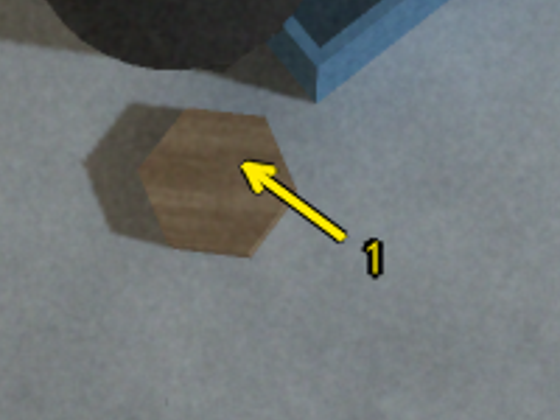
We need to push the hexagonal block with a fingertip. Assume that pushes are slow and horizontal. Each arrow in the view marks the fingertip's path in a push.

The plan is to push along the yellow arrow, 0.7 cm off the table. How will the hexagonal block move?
It slides, and turns counterclockwise by about 30° (seen from above).
